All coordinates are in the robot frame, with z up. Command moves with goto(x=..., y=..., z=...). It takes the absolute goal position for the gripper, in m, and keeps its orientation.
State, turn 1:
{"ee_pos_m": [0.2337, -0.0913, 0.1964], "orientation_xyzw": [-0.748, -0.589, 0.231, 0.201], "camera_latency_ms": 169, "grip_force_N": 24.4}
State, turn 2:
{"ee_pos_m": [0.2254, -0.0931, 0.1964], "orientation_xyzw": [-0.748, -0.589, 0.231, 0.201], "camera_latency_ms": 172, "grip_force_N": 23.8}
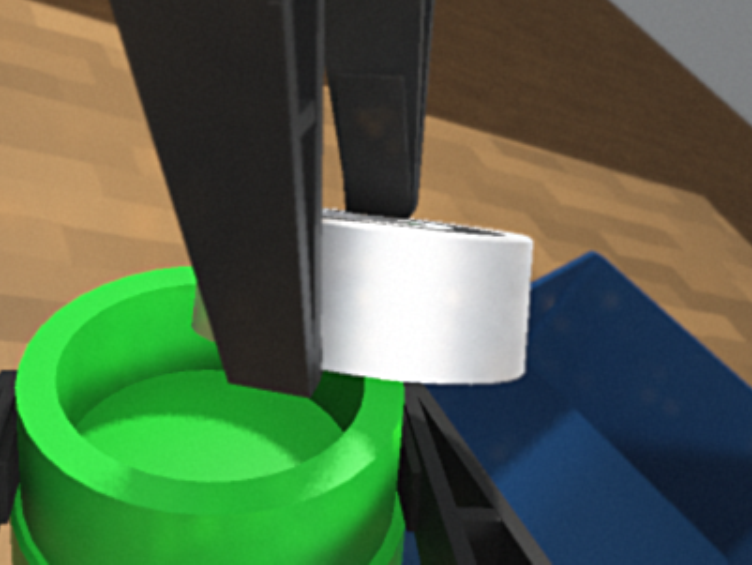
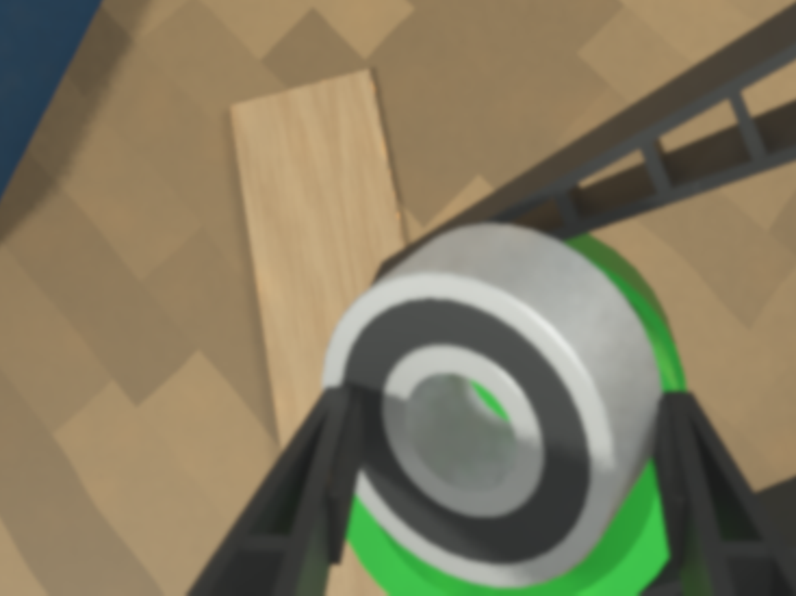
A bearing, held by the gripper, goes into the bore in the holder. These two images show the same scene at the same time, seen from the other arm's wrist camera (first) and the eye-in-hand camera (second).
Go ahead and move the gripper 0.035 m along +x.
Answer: goto(x=0.2604, y=-0.0931, z=0.1964)
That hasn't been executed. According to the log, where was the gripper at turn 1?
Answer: [0.2337, -0.0913, 0.1964]
